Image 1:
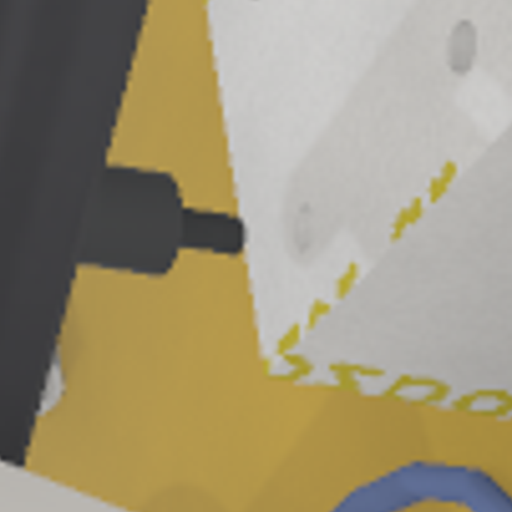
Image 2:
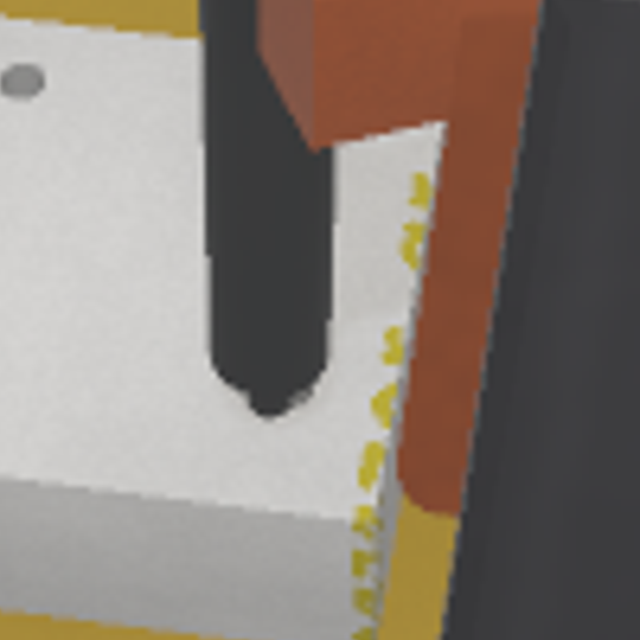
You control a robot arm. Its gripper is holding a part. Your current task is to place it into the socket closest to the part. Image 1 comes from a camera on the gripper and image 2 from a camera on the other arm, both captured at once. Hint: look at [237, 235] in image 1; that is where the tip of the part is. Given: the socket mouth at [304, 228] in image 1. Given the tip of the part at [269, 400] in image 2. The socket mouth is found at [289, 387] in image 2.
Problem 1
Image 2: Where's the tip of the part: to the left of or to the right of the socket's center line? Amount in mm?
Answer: left, 1.7 mm
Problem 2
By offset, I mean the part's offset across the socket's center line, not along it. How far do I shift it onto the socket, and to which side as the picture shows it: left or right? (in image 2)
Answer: 1.7 mm to the right
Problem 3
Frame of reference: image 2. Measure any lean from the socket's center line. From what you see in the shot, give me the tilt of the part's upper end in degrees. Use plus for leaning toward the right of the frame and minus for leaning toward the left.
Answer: 2°
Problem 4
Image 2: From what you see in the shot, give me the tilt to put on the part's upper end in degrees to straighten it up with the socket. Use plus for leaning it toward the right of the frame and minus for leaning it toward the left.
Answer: -2°
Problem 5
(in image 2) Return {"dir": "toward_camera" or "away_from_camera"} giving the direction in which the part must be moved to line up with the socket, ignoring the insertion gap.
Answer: {"dir": "away_from_camera"}
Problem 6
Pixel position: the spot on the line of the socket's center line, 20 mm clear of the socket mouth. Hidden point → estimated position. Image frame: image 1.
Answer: [88, 191]
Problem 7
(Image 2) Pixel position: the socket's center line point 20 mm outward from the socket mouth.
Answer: [281, 244]
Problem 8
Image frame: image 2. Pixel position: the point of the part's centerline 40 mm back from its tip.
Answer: [270, 79]
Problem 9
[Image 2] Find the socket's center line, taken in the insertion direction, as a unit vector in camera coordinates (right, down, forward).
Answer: [-0.02, 0.52, 0.85]
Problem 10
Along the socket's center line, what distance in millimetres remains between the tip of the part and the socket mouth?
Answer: 4.4 mm
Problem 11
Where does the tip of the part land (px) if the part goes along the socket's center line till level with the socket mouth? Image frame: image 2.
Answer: [271, 429]
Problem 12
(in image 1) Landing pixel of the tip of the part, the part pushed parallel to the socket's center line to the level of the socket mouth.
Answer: [283, 243]
